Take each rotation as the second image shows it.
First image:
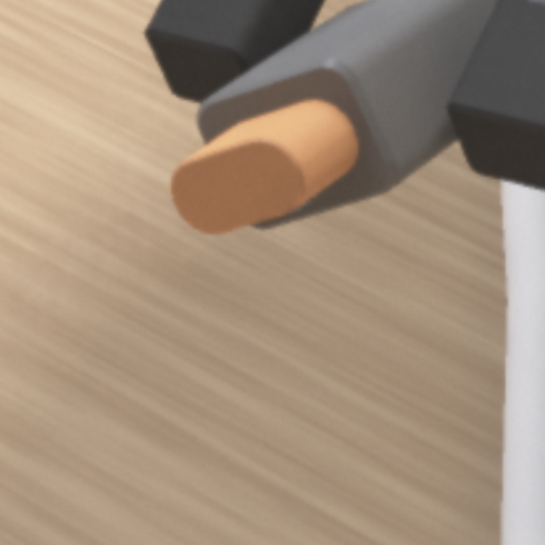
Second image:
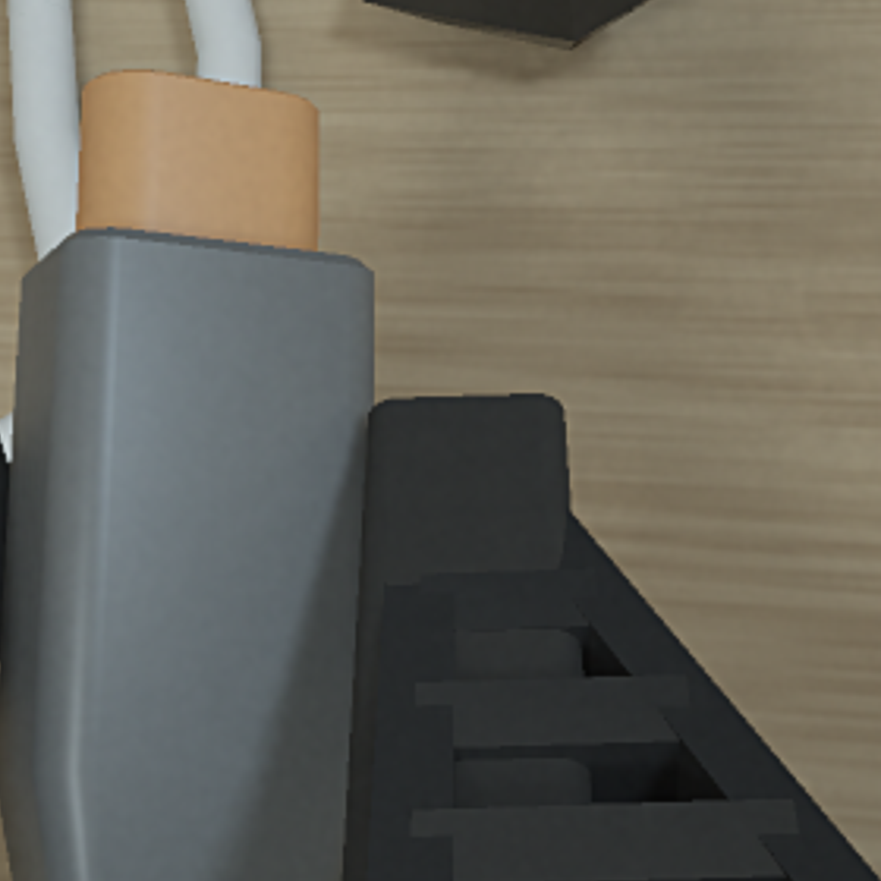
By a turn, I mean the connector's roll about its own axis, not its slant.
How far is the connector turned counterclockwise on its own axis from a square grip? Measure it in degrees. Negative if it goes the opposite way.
-30
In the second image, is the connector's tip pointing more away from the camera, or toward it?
away
